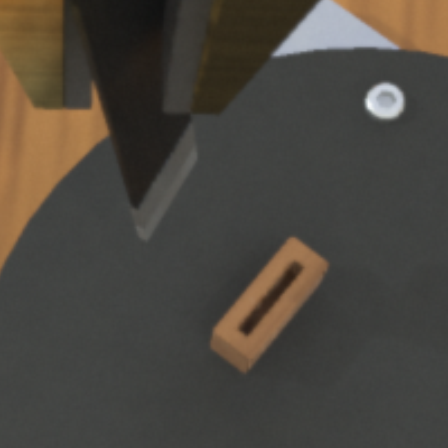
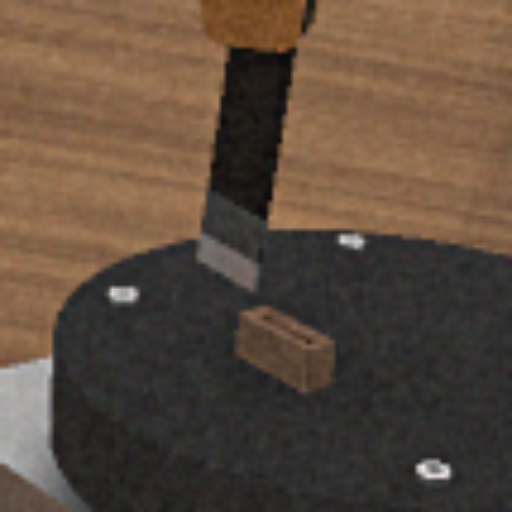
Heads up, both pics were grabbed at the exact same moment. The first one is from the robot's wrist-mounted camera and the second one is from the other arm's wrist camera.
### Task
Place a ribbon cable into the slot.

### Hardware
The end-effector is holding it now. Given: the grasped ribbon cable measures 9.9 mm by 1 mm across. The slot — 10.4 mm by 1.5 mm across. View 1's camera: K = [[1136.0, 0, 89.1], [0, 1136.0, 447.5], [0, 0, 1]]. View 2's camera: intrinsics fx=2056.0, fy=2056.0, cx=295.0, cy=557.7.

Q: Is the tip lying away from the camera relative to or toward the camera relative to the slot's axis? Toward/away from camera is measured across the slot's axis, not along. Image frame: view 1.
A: away

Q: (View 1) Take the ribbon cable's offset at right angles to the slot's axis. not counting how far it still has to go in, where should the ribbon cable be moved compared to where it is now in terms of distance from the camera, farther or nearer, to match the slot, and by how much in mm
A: nearer, 4.1 mm

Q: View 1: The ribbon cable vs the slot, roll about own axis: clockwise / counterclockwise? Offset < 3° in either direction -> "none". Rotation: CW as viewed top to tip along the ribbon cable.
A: counterclockwise

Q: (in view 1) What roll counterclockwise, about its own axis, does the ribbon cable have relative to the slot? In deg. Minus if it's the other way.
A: 8

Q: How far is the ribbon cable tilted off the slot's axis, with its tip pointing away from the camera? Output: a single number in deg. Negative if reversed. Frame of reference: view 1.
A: 6

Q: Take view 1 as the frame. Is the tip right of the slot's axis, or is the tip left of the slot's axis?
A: left

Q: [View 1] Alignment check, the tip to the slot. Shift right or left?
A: right

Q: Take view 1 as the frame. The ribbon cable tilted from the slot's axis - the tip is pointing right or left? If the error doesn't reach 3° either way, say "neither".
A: right

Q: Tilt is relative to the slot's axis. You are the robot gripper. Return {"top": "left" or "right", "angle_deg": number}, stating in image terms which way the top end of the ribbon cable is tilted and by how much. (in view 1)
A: {"top": "left", "angle_deg": 5}
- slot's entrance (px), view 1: (271, 297)
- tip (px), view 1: (168, 197)
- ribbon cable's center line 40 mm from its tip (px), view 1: (130, 5)
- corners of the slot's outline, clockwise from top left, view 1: (295, 258), (305, 266), (247, 336), (237, 328)
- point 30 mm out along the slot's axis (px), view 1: (316, 184)
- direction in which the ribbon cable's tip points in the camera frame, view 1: [0.13, 0.11, 0.99]
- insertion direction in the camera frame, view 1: [0.03, 0.19, 0.98]
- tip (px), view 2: (226, 274)
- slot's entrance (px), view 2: (287, 327)
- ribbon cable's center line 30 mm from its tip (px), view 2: (261, 53)
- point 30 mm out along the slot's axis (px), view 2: (309, 111)
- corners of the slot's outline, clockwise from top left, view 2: (258, 315), (266, 313), (316, 340), (308, 342)
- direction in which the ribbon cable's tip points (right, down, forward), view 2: [-0.16, 0.80, 0.58]
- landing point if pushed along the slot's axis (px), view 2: (219, 353)
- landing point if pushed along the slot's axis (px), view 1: (164, 238)
